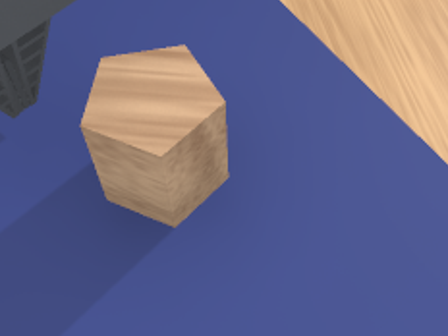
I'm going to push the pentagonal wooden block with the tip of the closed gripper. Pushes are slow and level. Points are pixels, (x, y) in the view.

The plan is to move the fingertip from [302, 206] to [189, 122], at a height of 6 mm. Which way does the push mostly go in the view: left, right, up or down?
left

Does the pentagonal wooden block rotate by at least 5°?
Yes.
